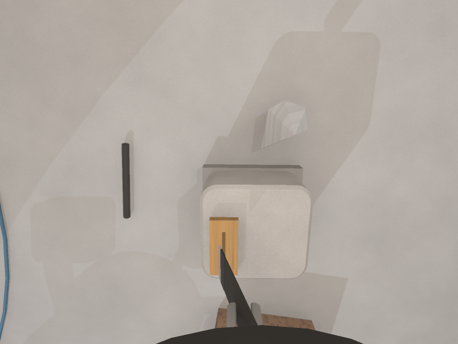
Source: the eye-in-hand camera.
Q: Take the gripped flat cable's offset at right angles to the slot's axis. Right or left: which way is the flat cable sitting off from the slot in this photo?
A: left
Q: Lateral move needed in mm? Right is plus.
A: 1.8 mm
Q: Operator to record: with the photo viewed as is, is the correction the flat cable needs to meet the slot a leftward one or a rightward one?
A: Rightward
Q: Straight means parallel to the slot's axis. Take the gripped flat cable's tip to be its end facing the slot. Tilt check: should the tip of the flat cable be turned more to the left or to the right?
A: right
